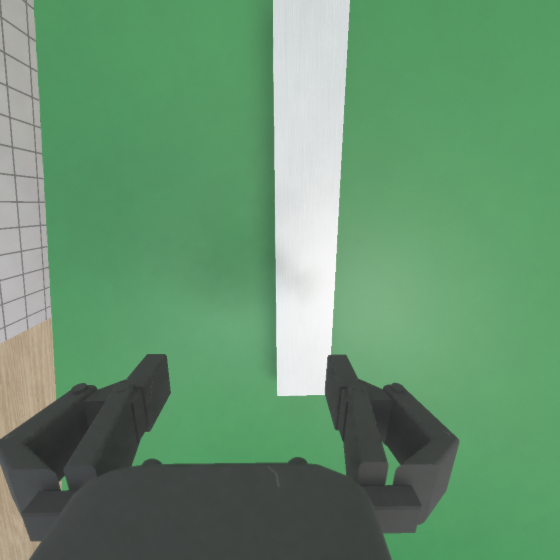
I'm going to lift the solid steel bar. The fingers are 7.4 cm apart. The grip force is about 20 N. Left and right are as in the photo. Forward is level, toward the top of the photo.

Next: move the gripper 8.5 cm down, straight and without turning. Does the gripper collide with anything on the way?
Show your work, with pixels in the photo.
Path of the gripper's tip: (248, 374) to (257, 306)
Height above the table: 7.6 cm to -1.0 cm
After 5.8 cm, a finger hits the solid steel bar at (309, 335).
Answer: Yes.
